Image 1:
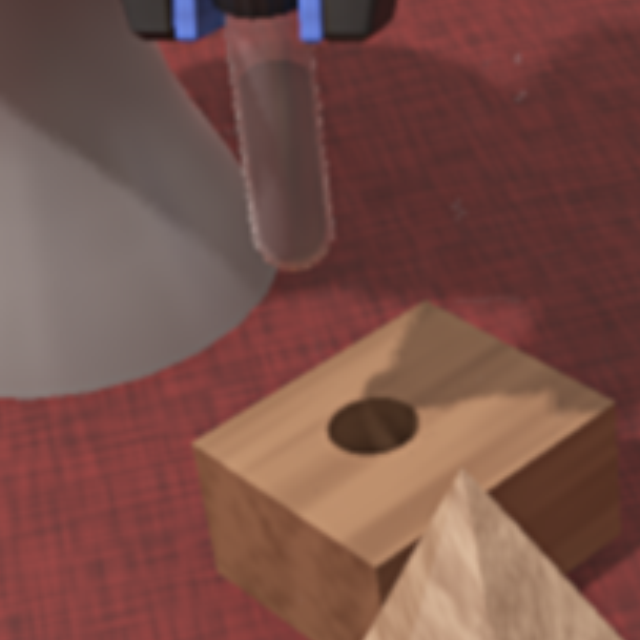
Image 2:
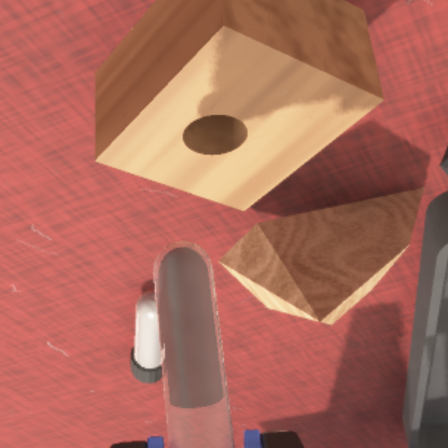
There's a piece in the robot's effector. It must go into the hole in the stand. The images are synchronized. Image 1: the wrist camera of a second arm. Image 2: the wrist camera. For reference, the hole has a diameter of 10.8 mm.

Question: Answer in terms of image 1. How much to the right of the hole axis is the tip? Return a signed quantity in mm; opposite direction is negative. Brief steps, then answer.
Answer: Tip at (296, 261), hole at (373, 425)
Gap along the axis ≈ 21.4 mm
Pushed straight in, it lands at (319, 414)
Its miss has a component of 51.8 px to the left
Scale that way ≈ 8.65 px/mm
Offset = 51.8 / 8.65 = 6.0 mm
=> -6.0
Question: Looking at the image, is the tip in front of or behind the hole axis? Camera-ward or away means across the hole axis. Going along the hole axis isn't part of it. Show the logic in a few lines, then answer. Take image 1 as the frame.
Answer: Image 1: tip at (296, 261), hole at (373, 425)
Image 2: tip at (180, 245), hole at (215, 135)
Let g be the gap along the axis, d the offset away from image 1's camera, and s the offset to the right in image 1
s ≈ -6.0 mm
In image 1 it looks 19.0 mm out along the axis: 0.79 g + 0.61 d + 0.01 s = 19.0
In image 2 it looks 15.8 mm out along the axis: 0.79 g - 0.59 d - 0.16 s = 15.8
Solving: g = 21.4 mm, d = 3.5 mm
=> behind
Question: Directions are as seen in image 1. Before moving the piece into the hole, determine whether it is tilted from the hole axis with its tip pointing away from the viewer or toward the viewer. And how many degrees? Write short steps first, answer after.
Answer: Tip at (296, 261)
30 mm back along its center line: (267, 27)
If it were straight, that would be at (260, 17)
The difference has a component of 10.0 px toward the viewer
At about 4.47 px/mm, that's 10.0 / 4.47 = 2.2 mm
Its back end leans asin(2.2 / 30) = 4° that way, so its tip points away from the viewer
=> away, 4°
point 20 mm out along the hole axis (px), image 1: (354, 282)
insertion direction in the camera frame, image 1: [0.11, 0.81, 0.58]
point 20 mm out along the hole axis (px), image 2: (224, 239)
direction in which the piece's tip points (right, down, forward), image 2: [-0.11, -0.86, 0.49]
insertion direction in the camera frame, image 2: [-0.06, -0.83, 0.55]
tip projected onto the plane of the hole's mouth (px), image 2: (173, 132)
